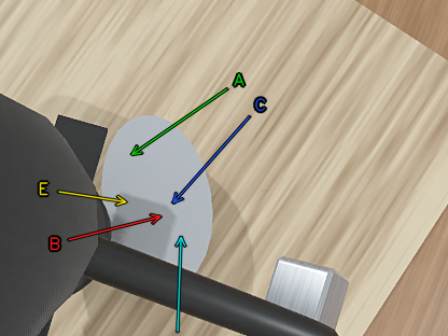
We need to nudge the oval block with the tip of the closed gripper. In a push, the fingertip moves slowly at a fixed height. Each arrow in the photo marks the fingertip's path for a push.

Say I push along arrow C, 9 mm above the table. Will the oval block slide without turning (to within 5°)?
No.
